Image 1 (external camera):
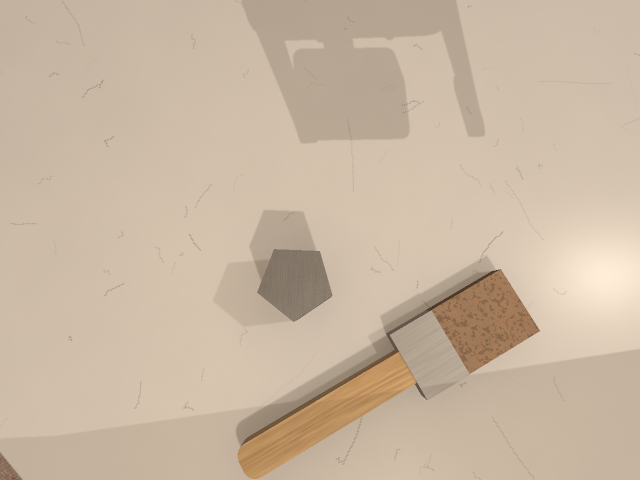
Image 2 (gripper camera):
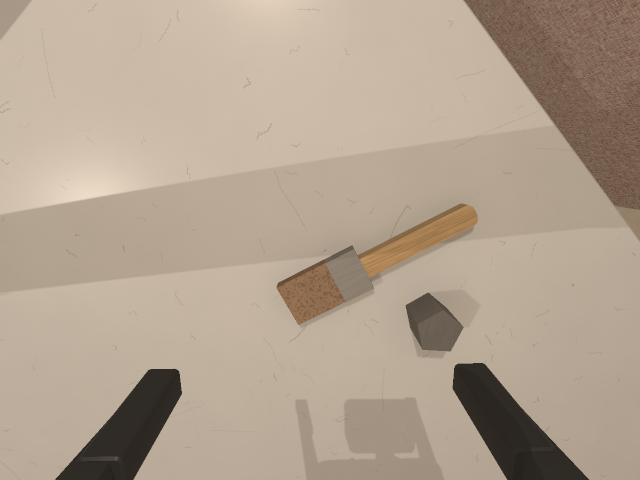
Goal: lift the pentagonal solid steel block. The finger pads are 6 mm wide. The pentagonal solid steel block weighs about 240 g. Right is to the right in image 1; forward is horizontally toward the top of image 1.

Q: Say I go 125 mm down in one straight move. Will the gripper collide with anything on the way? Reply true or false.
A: false
